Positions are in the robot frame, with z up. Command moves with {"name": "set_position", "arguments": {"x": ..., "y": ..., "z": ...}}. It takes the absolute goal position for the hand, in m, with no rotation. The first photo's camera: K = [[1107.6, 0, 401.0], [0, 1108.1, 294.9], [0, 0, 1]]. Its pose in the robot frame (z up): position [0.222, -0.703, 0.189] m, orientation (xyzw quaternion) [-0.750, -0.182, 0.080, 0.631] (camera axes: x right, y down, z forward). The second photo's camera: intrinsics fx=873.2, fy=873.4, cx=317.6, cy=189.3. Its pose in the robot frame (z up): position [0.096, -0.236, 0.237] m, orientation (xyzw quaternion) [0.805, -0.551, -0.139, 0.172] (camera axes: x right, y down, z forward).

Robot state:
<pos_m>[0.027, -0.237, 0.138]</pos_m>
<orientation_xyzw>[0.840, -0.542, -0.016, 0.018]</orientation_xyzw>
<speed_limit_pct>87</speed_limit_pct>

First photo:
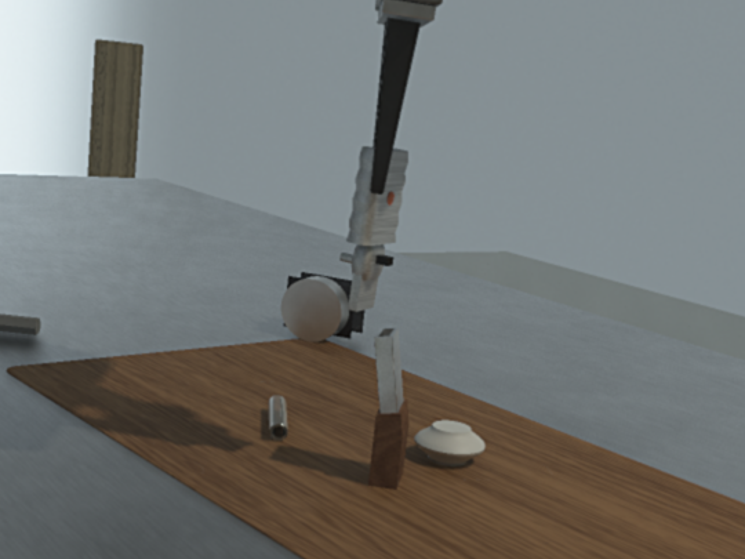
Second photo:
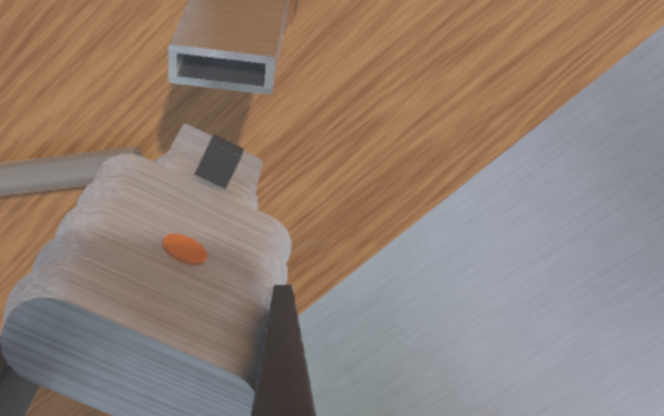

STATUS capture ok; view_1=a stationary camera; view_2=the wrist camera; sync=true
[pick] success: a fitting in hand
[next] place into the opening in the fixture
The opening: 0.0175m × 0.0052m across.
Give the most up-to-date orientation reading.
[0.840, -0.542, -0.016, 0.018]
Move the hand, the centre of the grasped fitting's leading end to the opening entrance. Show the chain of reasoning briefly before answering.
Now at [0.027, -0.237, 0.138]
Move by [0.012, 0.005, -0.010]
x: 0.027 + 0.012 = 0.039
y: -0.237 + 0.005 = -0.232
z: 0.138 - 0.010 = 0.128
Final answer: {"name": "set_position", "arguments": {"x": 0.039, "y": -0.232, "z": 0.128}}
